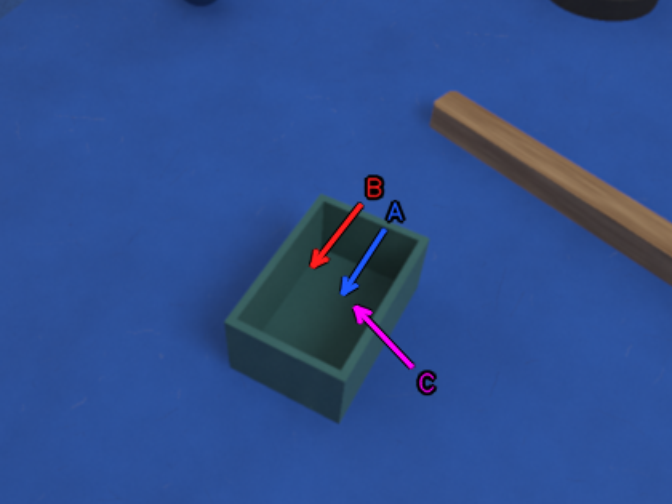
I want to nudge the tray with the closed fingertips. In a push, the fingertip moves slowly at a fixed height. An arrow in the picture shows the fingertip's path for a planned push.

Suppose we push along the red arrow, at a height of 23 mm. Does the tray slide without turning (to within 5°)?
No
